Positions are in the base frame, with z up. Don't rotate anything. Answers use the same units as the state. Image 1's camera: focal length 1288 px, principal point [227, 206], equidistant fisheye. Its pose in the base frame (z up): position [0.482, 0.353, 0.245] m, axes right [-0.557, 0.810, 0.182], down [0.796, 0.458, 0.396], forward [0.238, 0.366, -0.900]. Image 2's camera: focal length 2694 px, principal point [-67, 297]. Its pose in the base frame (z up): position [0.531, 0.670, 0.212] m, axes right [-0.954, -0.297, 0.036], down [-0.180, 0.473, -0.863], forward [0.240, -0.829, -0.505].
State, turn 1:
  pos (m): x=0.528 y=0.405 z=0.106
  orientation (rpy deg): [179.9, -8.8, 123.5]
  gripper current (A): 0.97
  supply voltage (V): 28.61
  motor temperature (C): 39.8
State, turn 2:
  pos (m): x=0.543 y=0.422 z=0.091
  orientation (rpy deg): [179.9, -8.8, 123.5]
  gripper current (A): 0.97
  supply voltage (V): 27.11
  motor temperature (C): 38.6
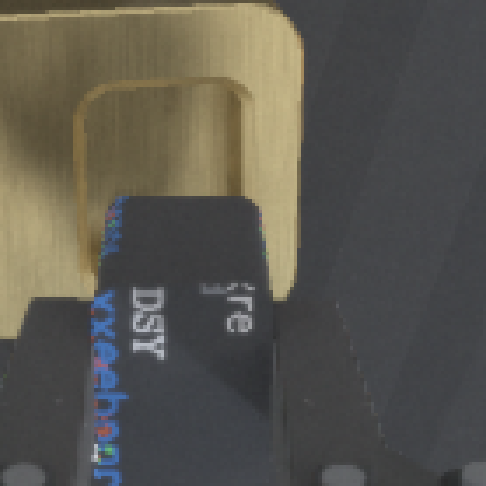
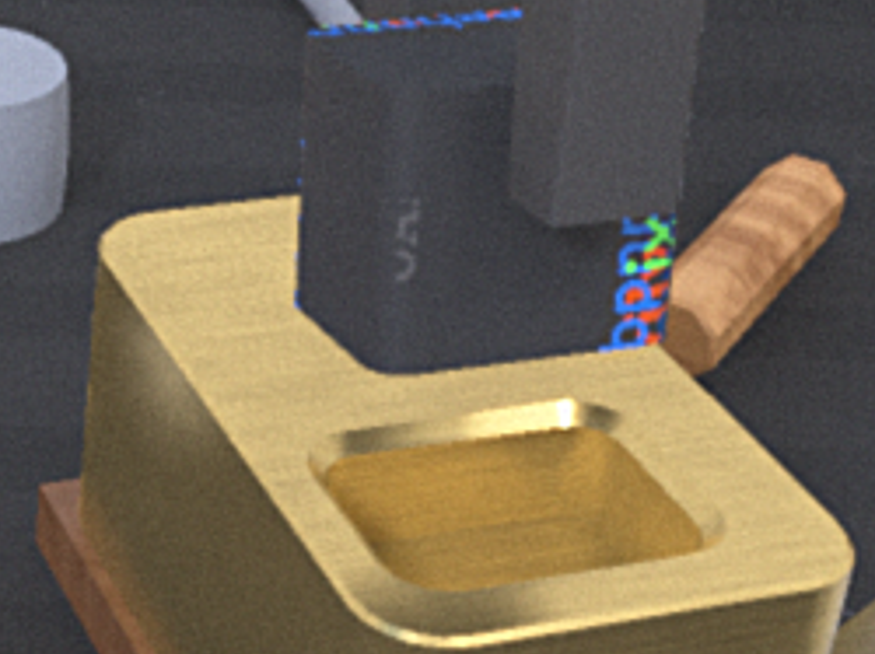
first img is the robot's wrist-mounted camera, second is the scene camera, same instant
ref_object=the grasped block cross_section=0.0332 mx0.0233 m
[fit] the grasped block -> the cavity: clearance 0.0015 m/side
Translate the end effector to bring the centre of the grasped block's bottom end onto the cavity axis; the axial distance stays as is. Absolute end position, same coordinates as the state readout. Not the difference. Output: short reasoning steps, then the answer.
Now at x=0.543 y=0.422 z=0.091
Move by x=-0.006 y=-0.004 z=0.000
x: 0.543 - 0.006 = 0.537
y: 0.422 - 0.004 = 0.418
z: 0.091 + 0.000 = 0.091
Answer: x=0.537 y=0.418 z=0.091

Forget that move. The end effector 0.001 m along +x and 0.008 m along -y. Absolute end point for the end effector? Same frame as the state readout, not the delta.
x=0.544 y=0.414 z=0.091

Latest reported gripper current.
0.97 A

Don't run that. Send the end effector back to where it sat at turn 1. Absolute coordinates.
x=0.528 y=0.405 z=0.106
